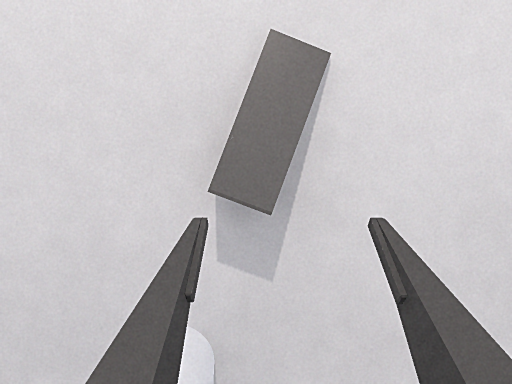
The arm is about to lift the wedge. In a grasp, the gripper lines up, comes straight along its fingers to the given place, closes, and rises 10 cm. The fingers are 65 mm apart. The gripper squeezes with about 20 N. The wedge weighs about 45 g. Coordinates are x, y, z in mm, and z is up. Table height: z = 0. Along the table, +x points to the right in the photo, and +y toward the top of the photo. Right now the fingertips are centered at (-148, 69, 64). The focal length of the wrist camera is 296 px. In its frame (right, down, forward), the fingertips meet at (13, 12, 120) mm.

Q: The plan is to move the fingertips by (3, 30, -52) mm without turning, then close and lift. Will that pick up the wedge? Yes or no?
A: No

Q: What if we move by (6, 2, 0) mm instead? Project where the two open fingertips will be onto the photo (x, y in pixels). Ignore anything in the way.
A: (221, 217) and (382, 217)

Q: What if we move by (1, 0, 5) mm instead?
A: (207, 224) and (374, 224)

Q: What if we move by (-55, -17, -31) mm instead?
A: (116, 234) and (239, 234)

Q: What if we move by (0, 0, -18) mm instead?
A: (215, 210) and (354, 210)
